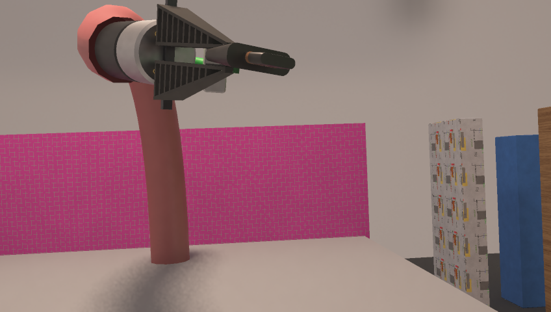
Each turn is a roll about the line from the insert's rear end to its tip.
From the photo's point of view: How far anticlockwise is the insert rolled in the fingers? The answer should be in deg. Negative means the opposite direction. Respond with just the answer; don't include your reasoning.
-4.7
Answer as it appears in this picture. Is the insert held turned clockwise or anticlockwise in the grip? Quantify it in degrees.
4.7 degrees clockwise
